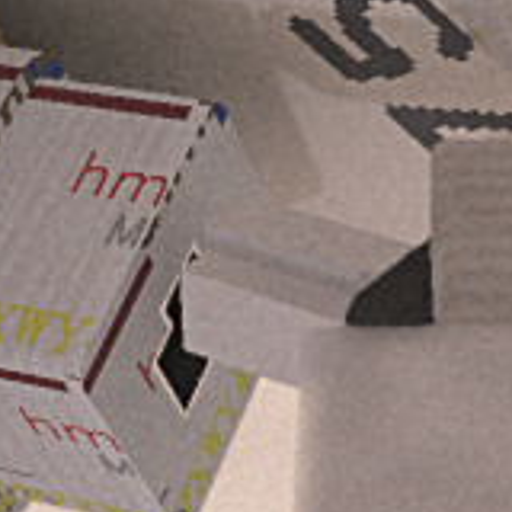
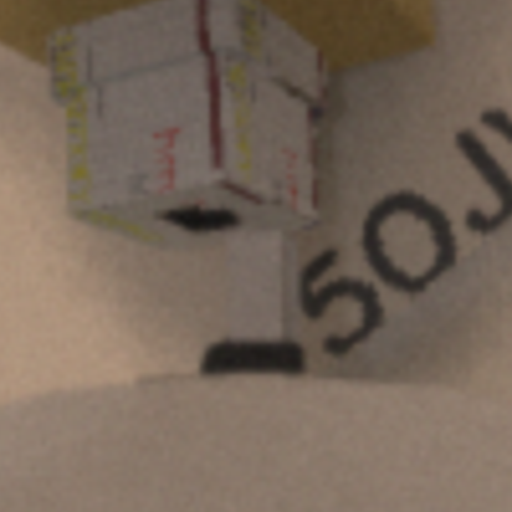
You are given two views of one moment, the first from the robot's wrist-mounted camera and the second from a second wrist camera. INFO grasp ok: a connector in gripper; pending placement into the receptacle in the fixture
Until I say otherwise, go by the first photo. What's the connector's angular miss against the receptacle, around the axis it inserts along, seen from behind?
28 degrees clockwise

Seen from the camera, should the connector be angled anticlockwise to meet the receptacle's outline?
Yes

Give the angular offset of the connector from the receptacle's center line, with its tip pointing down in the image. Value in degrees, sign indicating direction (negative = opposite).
-7

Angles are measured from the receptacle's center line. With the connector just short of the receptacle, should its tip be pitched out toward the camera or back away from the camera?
Out toward the camera

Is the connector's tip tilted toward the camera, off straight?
No.

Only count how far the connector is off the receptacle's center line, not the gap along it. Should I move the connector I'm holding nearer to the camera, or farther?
I should move it farther.
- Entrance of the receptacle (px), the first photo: [201, 321]
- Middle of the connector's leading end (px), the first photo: [228, 274]
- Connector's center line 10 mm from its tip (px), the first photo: [341, 311]
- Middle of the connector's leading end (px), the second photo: [254, 248]
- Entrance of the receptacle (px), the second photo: [197, 219]
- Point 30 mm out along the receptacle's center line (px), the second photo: [207, 443]
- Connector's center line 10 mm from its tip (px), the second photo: [255, 321]
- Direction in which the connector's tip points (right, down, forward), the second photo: [-0.01, -0.95, 0.31]
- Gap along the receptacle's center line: 5.4 mm
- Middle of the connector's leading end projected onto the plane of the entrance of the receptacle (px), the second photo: [252, 207]
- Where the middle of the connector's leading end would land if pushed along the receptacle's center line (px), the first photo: [164, 263]
